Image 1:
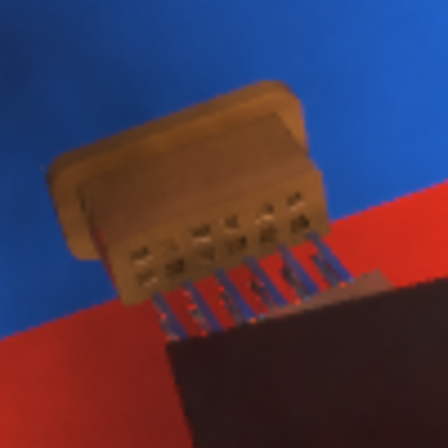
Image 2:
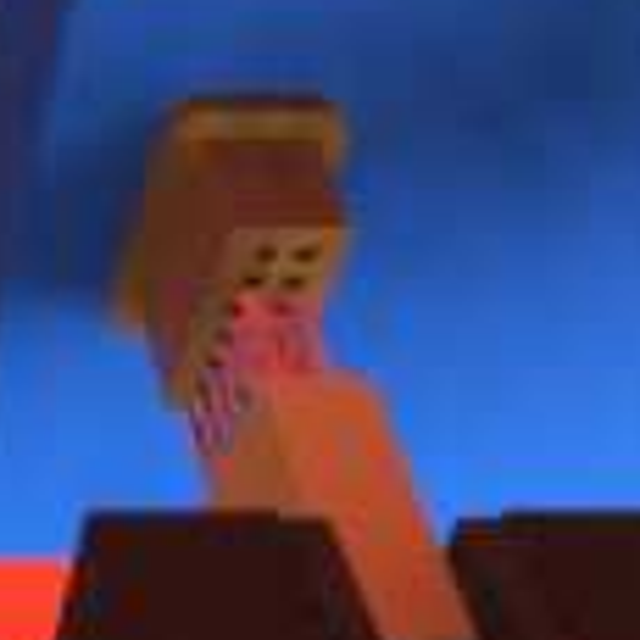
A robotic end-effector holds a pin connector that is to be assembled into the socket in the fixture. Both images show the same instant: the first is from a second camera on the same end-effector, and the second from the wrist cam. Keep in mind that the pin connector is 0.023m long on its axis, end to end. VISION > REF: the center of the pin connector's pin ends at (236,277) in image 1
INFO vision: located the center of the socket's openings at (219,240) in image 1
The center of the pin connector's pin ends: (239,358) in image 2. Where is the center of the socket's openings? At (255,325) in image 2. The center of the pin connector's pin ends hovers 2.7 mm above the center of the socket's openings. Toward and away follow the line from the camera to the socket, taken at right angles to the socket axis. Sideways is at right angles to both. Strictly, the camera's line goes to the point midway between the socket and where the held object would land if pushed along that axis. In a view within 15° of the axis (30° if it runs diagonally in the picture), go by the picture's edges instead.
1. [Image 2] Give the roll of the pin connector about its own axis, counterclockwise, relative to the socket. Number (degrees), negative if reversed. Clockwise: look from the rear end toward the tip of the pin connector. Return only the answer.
0
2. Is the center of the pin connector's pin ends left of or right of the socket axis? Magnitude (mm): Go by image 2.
Left, 1.5 mm
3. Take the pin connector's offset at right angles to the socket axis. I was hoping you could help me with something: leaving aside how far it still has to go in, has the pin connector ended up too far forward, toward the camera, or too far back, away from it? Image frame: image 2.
forward
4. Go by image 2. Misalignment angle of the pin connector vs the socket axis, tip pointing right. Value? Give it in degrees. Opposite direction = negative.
-1
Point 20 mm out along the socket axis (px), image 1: (336,431)
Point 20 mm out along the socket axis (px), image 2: (352,608)
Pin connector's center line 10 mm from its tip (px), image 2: (287,499)
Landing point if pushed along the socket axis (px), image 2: (228,324)
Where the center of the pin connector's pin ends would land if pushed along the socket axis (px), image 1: (222,255)
